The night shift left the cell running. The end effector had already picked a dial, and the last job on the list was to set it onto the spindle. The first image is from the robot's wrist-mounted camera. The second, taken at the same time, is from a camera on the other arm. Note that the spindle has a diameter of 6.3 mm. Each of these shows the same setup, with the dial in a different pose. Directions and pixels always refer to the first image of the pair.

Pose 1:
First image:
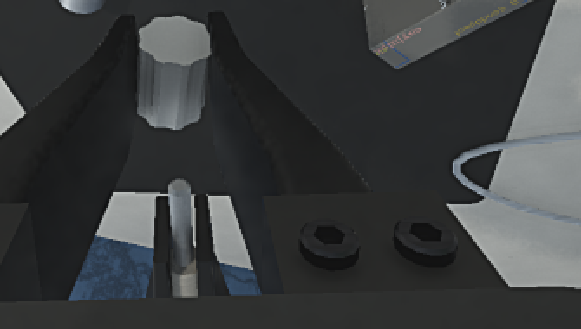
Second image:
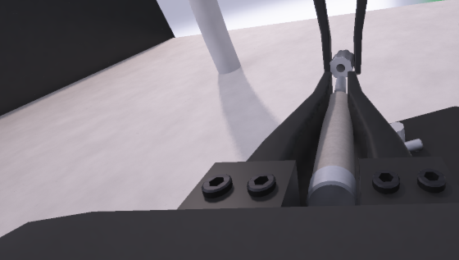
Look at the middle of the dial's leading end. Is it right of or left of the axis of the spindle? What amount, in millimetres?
1.1 mm left
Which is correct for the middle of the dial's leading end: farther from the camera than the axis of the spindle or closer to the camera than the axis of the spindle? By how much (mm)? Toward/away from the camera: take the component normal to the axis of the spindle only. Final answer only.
0.4 mm farther
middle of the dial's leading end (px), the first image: (169, 103)
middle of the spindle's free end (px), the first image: (179, 185)

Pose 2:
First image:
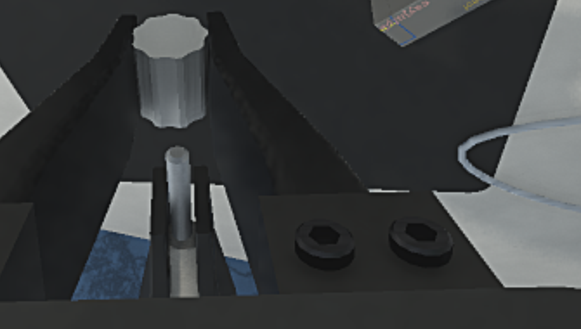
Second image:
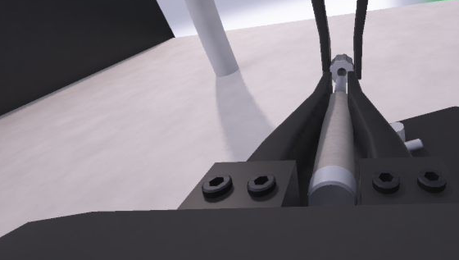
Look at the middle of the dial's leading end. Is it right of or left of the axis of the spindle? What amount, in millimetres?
0.0 mm
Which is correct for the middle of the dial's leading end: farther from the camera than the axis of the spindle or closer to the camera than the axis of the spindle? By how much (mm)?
0.0 mm
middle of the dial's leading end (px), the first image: (174, 103)
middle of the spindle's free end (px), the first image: (177, 152)

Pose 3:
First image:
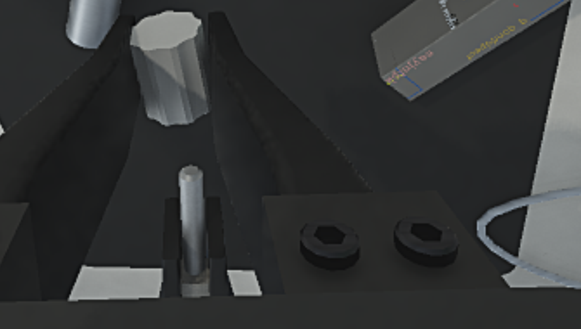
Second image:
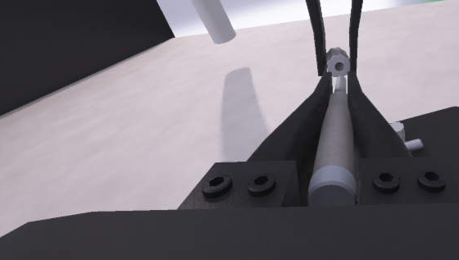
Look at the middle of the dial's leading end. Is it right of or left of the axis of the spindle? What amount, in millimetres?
1.8 mm left
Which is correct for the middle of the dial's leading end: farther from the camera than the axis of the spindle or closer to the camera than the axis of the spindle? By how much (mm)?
2.7 mm closer
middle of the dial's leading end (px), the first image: (180, 103)
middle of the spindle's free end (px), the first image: (190, 170)

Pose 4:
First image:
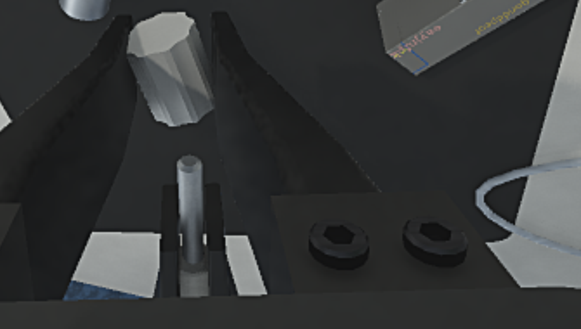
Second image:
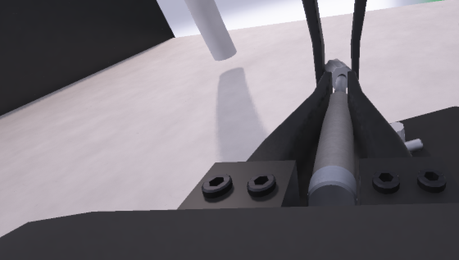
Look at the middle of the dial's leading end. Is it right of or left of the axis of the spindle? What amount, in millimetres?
0.0 mm
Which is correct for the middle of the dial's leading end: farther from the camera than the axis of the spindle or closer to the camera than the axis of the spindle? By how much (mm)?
3.7 mm farther
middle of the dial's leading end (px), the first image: (186, 102)
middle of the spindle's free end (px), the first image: (189, 160)

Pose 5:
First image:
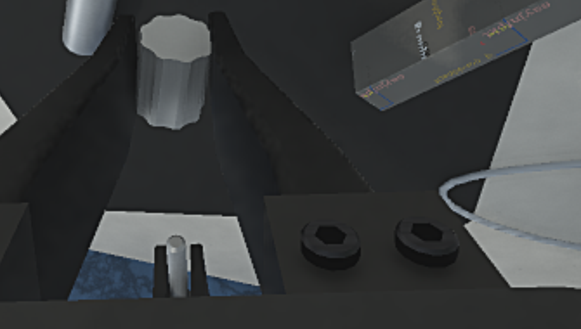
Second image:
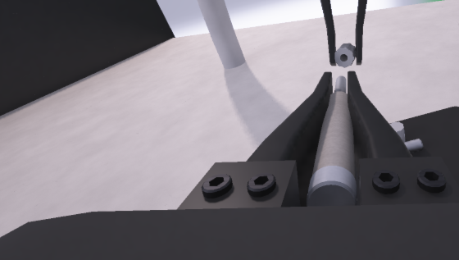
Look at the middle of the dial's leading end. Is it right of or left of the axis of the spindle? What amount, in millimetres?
0.7 mm right
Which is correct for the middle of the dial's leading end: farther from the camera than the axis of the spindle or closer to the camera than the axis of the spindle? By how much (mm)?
1.1 mm closer
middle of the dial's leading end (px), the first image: (168, 103)
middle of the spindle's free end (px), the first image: (175, 241)

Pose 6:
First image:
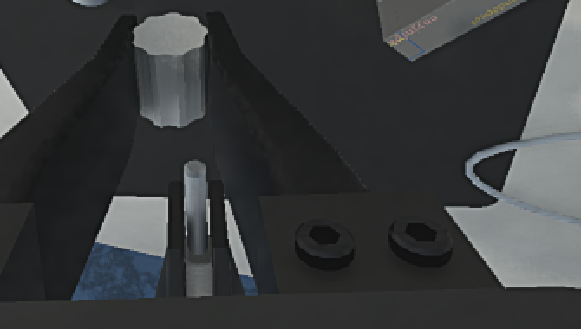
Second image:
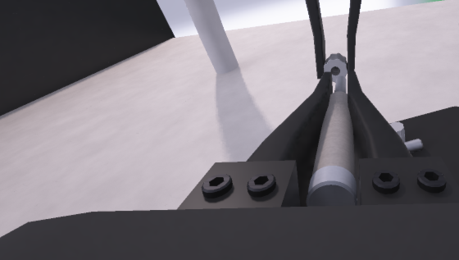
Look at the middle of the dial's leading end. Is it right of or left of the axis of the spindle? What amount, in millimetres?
4.6 mm left
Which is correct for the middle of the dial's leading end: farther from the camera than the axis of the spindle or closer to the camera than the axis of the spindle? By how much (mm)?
0.4 mm farther
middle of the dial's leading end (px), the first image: (174, 103)
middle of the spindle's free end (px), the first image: (194, 166)
